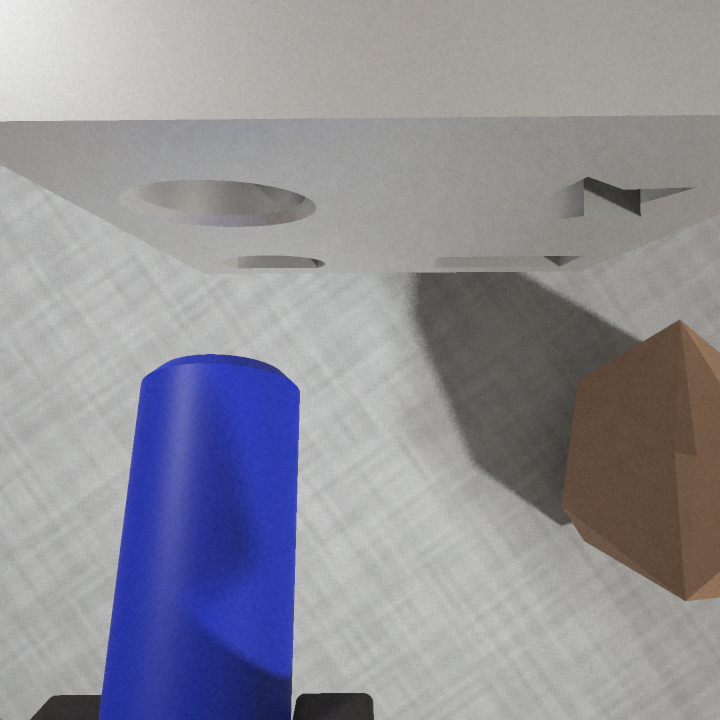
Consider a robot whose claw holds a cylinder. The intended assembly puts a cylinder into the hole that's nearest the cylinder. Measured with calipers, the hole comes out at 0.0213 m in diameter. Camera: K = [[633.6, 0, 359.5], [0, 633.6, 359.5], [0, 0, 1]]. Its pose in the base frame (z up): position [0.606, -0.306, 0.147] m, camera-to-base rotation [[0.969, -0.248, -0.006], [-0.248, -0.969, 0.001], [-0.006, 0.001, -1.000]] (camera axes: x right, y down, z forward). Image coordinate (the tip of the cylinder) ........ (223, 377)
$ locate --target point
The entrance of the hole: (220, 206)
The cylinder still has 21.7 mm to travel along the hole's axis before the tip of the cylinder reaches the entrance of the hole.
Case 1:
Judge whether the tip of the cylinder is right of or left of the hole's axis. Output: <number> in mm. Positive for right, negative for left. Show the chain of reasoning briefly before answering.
Tip at (223, 377), hole at (220, 206)
Gap along the axis ≈ 21.7 mm
Pushed straight in, it lands at (222, 217)
Its miss has a component of 1.7 px right
Scale that way ≈ 7.83 px/mm
Offset = 1.7 / 7.83 = 0.2 mm
Answer: 0.2

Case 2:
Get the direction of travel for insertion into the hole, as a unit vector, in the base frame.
[0.24, 0.97, 0.00]

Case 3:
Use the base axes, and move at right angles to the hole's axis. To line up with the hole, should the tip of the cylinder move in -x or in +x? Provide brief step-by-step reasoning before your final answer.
Move right ≈ -0.2 mm, along [0.95, -0.24, -0.22]
Move away from the camera ≈ -6.1 mm, along [-0.21, 0.05, -0.98]
x: -0.2 × 0.95 + -6.1 × -0.21 = 1.1 mm
Answer: +x

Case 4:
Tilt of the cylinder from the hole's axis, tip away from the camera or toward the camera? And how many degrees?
21° away

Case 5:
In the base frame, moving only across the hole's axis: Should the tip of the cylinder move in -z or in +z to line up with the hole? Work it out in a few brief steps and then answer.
Move right ≈ -0.2 mm, along [0.95, -0.24, -0.22]
Move away from the camera ≈ -6.1 mm, along [-0.21, 0.05, -0.98]
z: -0.2 × -0.22 + -6.1 × -0.98 = 6.0 mm
Answer: +z

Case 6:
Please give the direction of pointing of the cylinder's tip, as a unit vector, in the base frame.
[0.22, 0.90, -0.37]

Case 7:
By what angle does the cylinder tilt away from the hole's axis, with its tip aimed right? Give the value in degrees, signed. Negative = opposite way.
4

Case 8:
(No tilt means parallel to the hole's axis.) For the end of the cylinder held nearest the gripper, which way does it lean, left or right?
left

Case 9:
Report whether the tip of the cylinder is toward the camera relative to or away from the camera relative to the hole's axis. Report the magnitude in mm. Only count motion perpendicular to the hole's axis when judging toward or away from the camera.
6.1 mm away
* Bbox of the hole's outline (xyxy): [131, 183, 305, 224]
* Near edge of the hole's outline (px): (220, 183)
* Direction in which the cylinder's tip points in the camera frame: [-0.01, -0.93, 0.37]
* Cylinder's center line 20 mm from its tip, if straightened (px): (224, 524)
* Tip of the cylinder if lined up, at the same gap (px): (221, 378)
